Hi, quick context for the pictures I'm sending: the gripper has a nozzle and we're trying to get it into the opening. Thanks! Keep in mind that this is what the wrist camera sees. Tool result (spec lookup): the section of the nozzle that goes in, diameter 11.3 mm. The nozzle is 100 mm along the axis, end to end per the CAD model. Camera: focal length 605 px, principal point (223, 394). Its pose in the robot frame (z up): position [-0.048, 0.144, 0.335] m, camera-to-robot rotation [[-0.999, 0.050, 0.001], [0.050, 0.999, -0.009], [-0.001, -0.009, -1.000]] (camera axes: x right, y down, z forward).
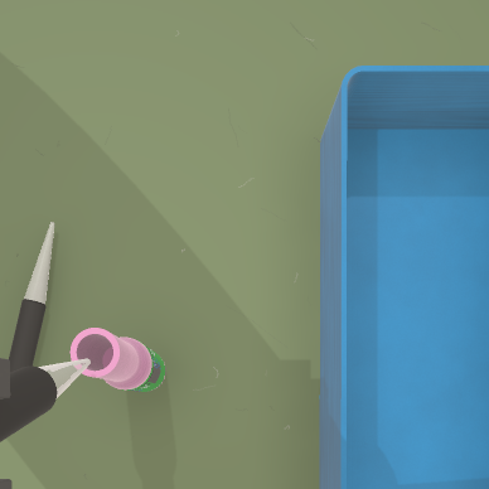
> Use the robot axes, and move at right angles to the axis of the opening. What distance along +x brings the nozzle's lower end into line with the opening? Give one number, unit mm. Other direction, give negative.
-1.3

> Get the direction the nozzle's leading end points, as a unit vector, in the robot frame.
[-0.10, -0.22, -0.97]

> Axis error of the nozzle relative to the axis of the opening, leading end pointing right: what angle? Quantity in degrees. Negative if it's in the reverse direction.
5.2

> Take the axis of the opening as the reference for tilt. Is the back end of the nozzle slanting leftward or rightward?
It slants leftward.

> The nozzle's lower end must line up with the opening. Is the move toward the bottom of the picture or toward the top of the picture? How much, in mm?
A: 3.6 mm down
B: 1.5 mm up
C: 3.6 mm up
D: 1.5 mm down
C

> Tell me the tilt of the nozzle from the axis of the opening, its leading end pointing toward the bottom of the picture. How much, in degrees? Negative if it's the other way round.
-13.0

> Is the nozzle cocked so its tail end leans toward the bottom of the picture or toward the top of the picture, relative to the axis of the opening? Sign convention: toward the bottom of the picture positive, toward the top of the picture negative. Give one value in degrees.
13.0

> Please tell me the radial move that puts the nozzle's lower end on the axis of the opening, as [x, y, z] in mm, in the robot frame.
[-1.3, -3.6, 0.0]

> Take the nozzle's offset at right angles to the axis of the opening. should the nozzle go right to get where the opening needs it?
yes

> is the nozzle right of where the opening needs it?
no
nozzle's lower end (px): (87, 361)
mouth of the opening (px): (94, 352)
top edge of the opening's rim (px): (95, 333)
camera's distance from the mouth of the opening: 21.0 cm
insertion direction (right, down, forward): [0.00, 0.01, 1.00]
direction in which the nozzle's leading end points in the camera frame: [0.09, -0.22, 0.97]

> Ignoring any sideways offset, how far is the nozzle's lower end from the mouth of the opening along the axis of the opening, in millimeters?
Unclear when looking along the axis: probably 0 to 22 mm. A look from the side would settle it.
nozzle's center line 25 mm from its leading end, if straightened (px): (67, 356)
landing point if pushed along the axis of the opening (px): (91, 363)
